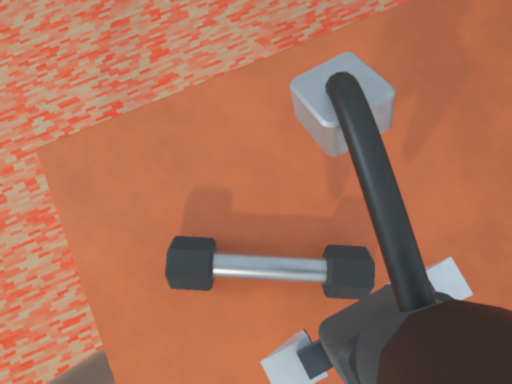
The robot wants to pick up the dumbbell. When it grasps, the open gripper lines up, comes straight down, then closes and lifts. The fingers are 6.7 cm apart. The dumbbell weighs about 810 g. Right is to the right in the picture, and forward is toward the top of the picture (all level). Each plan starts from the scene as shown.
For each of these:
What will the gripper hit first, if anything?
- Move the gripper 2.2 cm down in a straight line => Nothing
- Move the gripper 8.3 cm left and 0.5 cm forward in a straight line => Nothing
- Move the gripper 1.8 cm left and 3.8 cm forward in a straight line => Nothing
